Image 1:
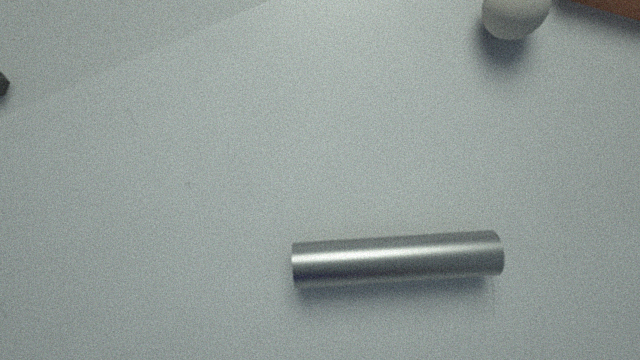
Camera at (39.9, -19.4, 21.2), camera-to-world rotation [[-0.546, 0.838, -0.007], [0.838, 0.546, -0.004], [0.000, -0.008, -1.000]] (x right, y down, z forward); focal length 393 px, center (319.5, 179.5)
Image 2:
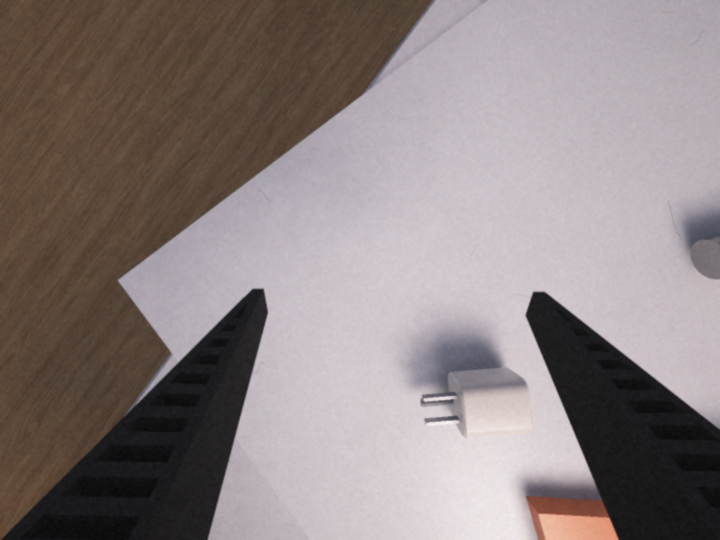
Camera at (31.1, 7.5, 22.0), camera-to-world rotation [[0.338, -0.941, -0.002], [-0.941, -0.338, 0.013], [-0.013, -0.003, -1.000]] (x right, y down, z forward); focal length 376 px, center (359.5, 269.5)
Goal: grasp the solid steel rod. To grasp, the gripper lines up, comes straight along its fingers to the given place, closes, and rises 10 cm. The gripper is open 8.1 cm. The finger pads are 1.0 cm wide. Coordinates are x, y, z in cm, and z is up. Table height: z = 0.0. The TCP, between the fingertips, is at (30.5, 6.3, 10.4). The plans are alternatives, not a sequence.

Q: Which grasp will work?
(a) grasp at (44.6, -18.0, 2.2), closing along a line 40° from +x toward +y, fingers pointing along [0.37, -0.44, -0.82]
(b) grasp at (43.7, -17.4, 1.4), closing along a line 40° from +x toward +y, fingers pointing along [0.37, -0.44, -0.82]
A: (b)

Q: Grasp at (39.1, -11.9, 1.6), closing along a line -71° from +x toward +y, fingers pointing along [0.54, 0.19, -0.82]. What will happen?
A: It slips out as the fingers close.

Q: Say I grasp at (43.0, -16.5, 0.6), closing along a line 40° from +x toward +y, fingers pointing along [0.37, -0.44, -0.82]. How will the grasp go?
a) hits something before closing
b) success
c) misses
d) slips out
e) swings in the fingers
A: b

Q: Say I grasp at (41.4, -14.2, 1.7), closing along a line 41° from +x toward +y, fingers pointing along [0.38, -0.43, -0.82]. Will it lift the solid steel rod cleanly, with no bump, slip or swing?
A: Yes

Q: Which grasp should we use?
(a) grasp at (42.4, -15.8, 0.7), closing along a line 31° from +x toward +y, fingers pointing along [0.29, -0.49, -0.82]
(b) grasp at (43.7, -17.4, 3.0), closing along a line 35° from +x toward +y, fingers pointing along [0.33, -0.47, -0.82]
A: (a)

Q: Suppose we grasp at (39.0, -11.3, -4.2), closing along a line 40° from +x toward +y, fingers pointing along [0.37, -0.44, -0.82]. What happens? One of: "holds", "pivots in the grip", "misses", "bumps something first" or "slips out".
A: bumps something first

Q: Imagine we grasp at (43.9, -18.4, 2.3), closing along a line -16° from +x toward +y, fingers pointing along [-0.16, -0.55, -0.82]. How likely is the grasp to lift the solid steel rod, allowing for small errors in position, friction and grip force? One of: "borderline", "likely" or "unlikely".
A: unlikely

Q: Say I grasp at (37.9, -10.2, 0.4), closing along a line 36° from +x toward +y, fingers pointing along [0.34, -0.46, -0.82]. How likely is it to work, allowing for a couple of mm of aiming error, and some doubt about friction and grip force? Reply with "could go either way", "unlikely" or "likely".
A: could go either way

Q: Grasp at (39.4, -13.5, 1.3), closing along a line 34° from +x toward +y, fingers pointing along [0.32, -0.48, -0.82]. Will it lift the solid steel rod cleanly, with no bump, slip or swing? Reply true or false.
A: true

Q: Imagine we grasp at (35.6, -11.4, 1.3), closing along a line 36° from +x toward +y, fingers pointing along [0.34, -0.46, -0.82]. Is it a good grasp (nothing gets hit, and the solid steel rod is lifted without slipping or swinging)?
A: No.
